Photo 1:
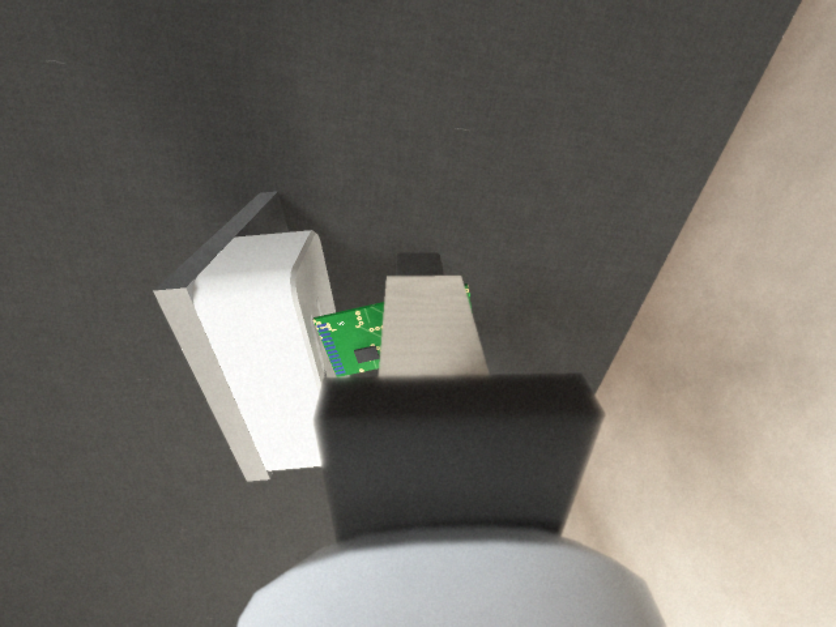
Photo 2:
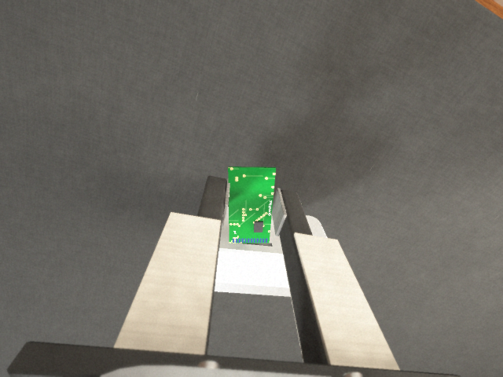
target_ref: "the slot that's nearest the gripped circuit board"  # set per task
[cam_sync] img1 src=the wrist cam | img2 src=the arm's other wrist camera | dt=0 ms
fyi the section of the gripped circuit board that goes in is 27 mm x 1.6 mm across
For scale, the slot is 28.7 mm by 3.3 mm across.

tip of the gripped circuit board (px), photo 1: (325, 348)
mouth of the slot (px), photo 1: (318, 349)
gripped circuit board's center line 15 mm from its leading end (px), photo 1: (365, 340)
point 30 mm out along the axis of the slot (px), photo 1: (397, 342)
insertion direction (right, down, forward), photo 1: [-1.00, 0.09, -0.01]
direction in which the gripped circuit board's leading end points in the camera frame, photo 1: [-0.98, 0.22, 0.03]
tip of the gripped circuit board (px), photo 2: (249, 242)
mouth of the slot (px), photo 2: (252, 242)
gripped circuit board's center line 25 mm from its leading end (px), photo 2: (250, 211)
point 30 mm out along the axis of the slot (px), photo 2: (259, 208)
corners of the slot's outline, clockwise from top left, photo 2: (231, 239), (271, 243), (272, 246), (231, 242)
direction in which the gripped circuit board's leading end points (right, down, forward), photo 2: [-0.03, 0.88, 0.48]
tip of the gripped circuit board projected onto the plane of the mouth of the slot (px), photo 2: (248, 246)
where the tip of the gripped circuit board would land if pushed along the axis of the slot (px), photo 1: (315, 349)

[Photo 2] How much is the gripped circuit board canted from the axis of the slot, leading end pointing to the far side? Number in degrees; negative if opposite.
-0.8

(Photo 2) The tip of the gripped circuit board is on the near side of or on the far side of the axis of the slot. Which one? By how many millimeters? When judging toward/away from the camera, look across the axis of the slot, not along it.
near side, 4 mm

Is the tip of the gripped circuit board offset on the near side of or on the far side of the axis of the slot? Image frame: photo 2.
near side

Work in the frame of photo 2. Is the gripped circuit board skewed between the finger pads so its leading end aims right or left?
right

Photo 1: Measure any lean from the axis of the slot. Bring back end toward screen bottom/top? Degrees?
Toward screen bottom, 7.1°

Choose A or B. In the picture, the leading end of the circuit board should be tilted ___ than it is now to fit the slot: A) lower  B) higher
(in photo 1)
B
